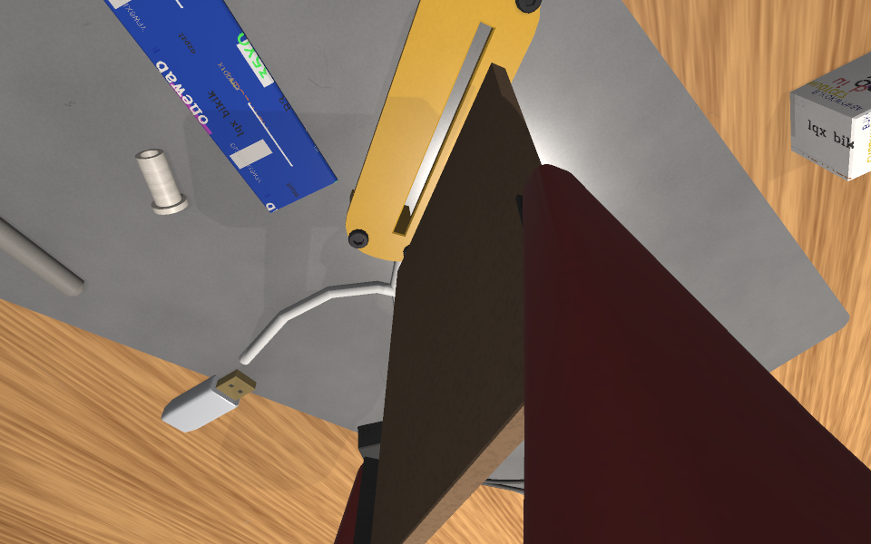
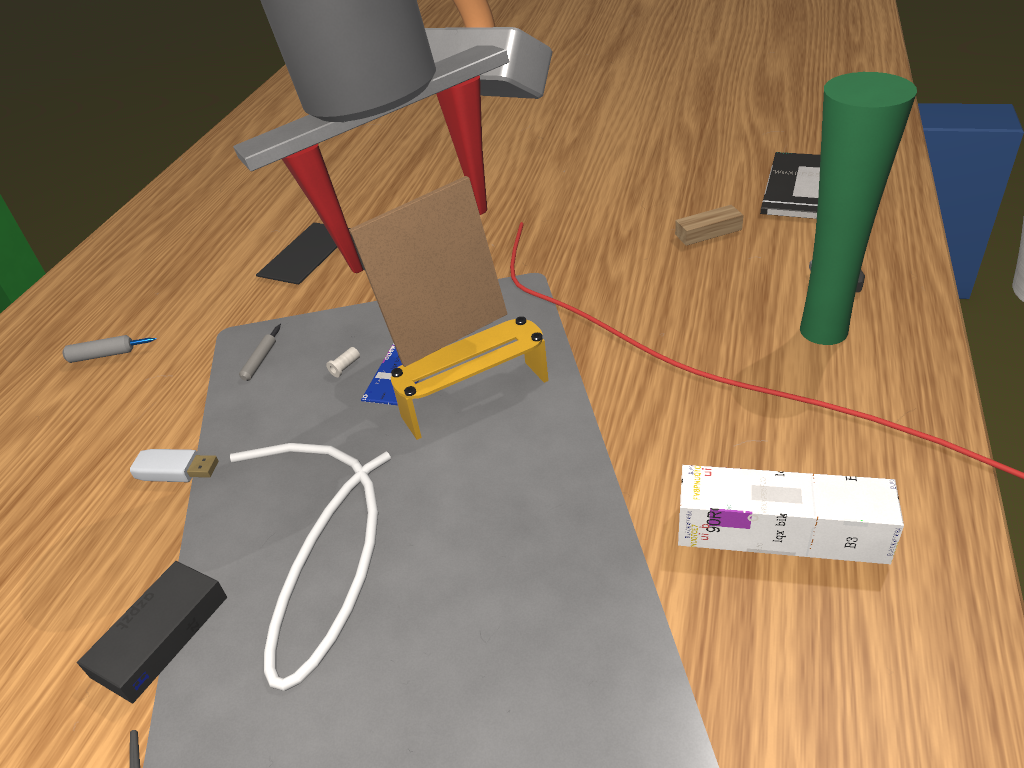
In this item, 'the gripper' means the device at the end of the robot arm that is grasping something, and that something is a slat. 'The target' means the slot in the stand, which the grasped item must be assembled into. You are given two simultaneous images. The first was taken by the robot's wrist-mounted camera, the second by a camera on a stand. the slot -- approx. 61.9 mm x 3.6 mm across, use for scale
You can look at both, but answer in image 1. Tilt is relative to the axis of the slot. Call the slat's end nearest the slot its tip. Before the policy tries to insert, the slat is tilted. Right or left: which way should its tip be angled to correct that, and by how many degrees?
Left, 8 degrees
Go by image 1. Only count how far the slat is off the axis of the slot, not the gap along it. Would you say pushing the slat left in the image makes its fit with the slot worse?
Yes
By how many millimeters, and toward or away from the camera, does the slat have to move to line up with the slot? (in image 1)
4 mm toward the camera.
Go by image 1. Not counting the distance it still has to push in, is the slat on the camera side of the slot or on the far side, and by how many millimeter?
On the far side, 4 mm.
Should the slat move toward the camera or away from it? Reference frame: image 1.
toward
